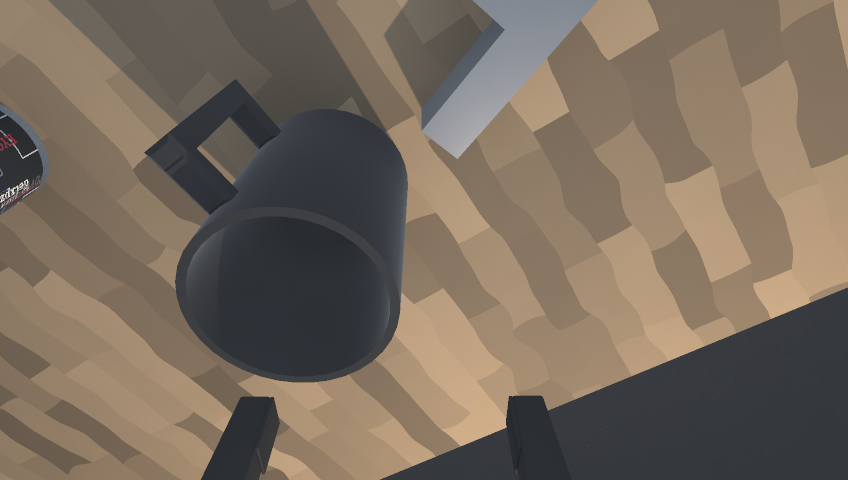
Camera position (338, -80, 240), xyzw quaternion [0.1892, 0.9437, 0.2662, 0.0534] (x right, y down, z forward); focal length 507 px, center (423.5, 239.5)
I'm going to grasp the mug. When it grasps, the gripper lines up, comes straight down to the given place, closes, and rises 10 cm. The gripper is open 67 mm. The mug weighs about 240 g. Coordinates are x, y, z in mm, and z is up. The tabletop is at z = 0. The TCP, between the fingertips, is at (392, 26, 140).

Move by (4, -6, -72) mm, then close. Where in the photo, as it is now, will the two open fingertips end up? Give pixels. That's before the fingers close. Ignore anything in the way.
(305, 259) and (469, 258)

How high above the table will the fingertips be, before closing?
68 mm

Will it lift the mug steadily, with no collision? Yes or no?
Yes

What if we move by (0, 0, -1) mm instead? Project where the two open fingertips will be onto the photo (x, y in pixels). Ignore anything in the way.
(278, 406) and (506, 405)

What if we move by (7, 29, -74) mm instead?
(339, 320) and (489, 319)

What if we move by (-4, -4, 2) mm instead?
(279, 402) and (516, 401)

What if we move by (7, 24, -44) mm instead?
(322, 363) and (494, 362)

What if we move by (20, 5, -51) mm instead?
(271, 325) and (444, 324)

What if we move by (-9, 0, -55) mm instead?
(333, 286) and (509, 285)

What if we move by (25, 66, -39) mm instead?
(328, 447) and (485, 447)

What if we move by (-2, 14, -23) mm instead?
(321, 379) and (516, 378)
